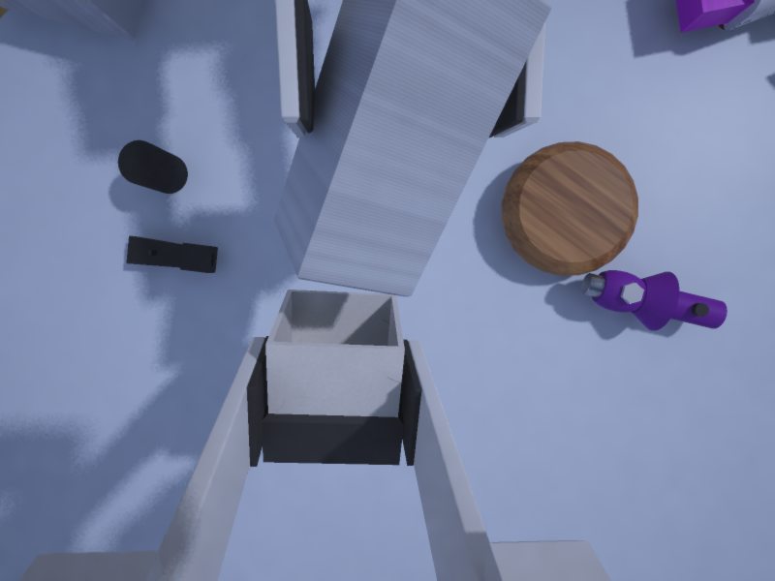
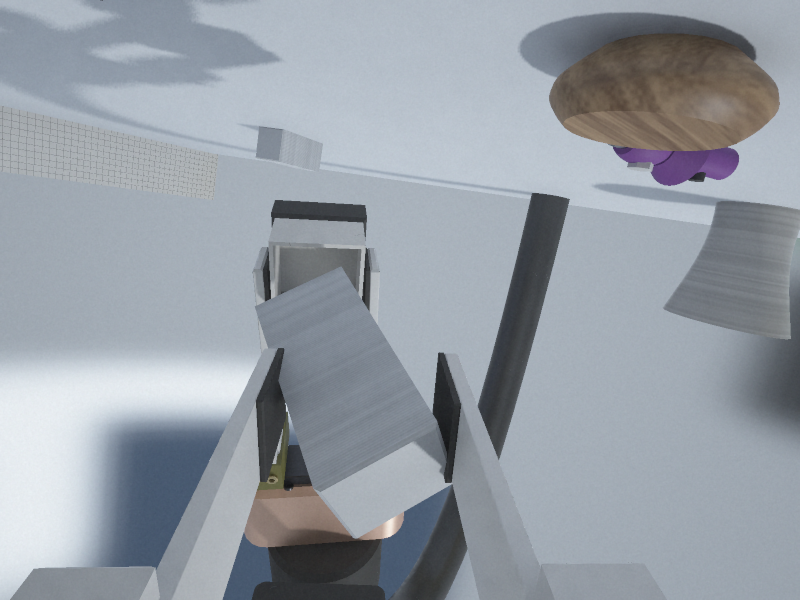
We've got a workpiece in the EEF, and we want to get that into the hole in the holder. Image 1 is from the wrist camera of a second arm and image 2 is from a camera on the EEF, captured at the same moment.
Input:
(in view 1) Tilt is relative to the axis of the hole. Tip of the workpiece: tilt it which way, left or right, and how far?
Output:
18.1° to the right
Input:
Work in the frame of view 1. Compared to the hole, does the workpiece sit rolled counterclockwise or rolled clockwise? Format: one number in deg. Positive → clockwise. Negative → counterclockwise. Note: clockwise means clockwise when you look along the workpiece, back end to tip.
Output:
-21.1
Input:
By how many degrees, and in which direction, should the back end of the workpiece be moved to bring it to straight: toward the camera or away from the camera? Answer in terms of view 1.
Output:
4.1°, away from the camera
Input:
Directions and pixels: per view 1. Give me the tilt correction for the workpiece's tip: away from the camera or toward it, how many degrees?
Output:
Toward the camera, 4.1°
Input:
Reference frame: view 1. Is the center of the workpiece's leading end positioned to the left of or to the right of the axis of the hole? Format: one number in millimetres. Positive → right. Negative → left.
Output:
-0.6
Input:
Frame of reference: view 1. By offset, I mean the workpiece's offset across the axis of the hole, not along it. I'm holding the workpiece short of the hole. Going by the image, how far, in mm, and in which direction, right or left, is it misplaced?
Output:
0.6 mm, left
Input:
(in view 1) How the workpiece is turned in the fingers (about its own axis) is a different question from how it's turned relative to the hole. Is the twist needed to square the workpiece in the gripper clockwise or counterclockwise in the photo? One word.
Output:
clockwise
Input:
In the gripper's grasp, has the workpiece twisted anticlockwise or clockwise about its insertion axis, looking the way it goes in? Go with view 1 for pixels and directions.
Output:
Anticlockwise
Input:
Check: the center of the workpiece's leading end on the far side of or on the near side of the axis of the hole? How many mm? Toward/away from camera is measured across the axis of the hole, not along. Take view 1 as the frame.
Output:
Near side, 2.0 mm
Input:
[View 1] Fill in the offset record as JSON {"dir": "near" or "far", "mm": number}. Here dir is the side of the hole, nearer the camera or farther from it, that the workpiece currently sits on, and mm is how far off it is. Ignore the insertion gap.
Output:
{"dir": "near", "mm": 2.0}
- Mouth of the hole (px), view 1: (339, 316)
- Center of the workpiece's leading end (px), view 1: (338, 260)
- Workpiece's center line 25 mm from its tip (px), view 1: (375, 166)
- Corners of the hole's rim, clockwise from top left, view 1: (291, 291), (391, 296), (398, 346), (272, 341)
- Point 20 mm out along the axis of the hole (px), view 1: (341, 245)
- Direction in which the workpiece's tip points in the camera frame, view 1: [-0.38, 0.83, 0.40]
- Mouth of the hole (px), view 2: (317, 284)
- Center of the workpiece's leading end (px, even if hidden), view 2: (313, 315)
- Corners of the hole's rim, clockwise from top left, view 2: (272, 245), (361, 249), (356, 319), (276, 318)
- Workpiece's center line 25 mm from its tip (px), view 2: (337, 366)
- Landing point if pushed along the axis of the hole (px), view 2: (315, 289)
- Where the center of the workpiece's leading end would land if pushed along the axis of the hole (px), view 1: (337, 319)
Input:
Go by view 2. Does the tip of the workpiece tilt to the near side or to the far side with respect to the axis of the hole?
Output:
Near side
